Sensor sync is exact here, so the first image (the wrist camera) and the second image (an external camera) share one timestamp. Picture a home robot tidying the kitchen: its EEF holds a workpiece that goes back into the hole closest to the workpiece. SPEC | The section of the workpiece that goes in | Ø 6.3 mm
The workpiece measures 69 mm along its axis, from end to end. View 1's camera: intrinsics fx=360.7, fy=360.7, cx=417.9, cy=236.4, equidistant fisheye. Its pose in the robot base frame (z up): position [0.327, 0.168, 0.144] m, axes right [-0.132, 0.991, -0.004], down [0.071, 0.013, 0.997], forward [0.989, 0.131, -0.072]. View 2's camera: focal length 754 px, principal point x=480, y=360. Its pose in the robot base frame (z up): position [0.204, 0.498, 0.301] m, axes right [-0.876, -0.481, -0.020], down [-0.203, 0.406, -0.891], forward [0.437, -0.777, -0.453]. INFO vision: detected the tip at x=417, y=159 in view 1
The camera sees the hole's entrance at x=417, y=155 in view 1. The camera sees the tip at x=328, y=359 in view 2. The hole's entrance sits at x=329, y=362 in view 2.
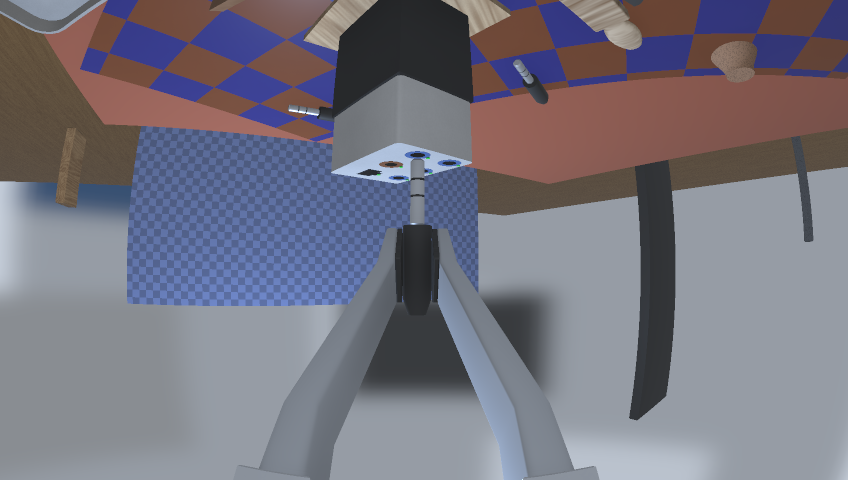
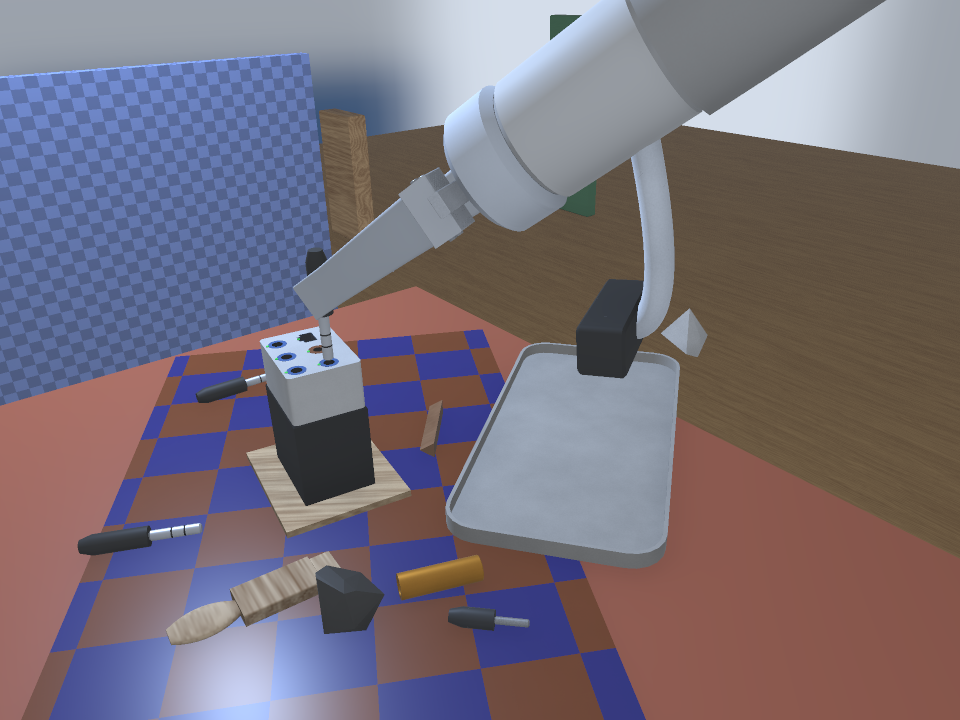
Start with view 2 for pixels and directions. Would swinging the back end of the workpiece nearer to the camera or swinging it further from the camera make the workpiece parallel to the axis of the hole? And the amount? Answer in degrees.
0°
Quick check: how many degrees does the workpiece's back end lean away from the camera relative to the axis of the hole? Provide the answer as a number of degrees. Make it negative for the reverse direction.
0
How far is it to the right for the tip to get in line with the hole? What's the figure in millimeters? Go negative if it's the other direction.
0
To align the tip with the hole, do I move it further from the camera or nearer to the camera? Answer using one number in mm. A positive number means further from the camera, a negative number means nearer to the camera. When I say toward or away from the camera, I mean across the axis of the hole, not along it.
0
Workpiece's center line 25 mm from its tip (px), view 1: x=417, y=214
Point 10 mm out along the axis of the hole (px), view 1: x=417, y=176
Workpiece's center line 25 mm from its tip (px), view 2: x=323, y=321
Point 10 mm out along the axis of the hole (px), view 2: x=327, y=347
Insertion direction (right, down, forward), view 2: [0.02, 0.89, 0.45]
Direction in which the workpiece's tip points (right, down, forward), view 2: [0.02, 0.89, 0.45]
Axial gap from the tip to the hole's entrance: 2 mm
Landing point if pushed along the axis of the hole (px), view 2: x=329, y=362
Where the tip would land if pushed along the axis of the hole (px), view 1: x=417, y=155
